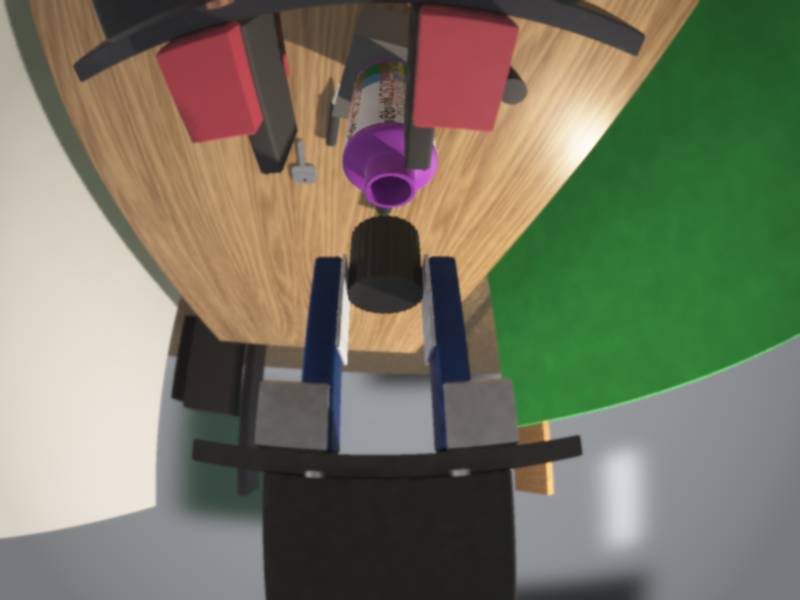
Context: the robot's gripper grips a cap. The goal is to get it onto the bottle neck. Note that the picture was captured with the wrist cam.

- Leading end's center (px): [385, 238]
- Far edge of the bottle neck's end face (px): [390, 207]
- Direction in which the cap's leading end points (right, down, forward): [-0.03, -0.87, 0.49]

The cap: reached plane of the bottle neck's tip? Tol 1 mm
No
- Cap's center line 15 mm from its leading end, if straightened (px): [385, 273]
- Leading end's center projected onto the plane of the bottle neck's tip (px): [385, 202]

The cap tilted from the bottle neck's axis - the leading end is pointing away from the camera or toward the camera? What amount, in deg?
4° away

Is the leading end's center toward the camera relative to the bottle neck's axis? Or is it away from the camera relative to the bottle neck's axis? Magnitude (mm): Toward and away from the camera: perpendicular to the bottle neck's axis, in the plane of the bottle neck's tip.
6.1 mm away

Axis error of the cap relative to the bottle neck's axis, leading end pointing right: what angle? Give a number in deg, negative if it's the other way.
0
